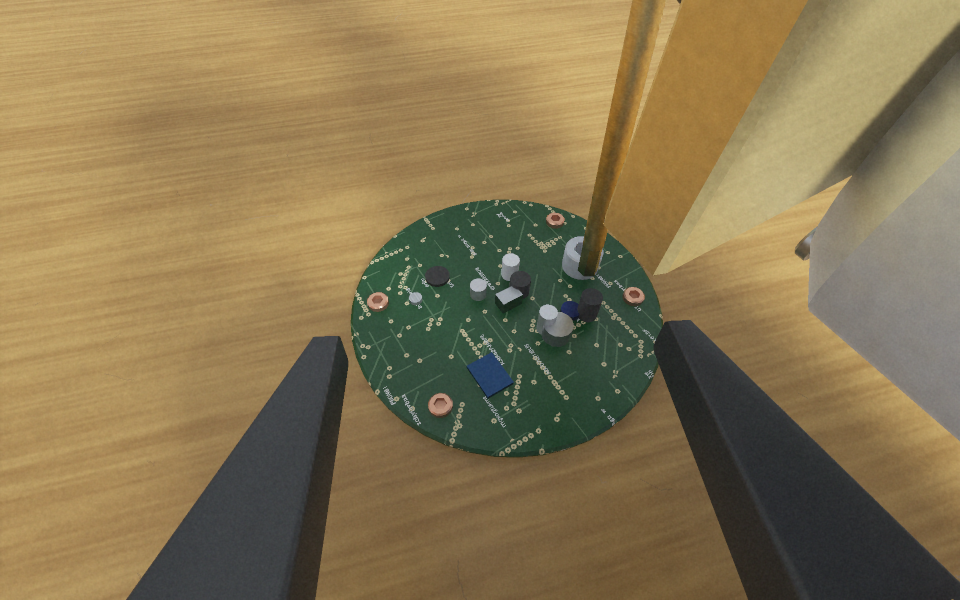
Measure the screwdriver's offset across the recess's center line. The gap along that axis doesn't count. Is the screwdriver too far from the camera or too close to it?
Too close to the camera, by 9 mm.

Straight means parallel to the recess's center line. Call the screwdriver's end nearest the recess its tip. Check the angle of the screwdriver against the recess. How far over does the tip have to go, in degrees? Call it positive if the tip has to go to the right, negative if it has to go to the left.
-2°

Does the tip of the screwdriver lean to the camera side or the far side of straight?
It leans to the camera side, by 2°.

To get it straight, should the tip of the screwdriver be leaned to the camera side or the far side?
Lean it 2° to the far side.

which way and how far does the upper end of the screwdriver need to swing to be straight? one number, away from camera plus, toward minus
-2°

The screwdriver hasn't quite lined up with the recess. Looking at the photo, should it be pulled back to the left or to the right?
It should be pulled back to the left.
